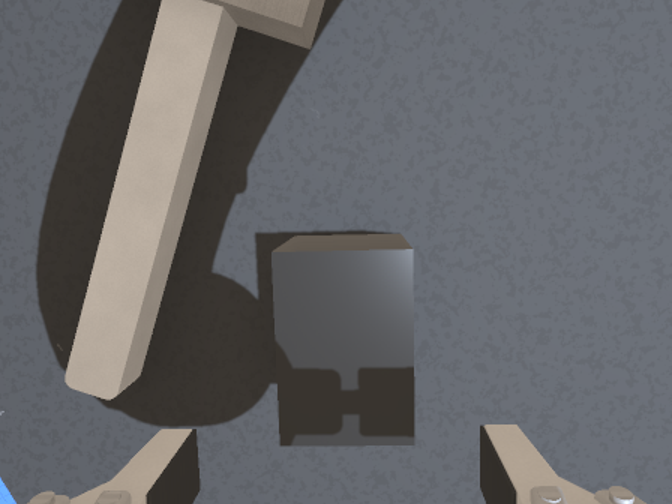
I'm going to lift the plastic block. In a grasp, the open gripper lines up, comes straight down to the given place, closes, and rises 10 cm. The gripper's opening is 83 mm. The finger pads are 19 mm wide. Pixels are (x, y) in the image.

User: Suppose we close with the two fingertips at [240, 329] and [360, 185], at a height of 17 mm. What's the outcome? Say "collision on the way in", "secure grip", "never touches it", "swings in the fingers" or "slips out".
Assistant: slips out
